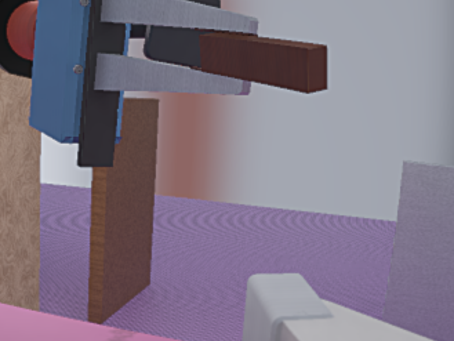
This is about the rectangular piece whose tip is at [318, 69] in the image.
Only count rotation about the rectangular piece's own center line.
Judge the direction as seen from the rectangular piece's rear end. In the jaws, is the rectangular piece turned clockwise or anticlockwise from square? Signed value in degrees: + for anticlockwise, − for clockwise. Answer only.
-13
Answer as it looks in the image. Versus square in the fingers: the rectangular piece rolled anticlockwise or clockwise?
anticlockwise
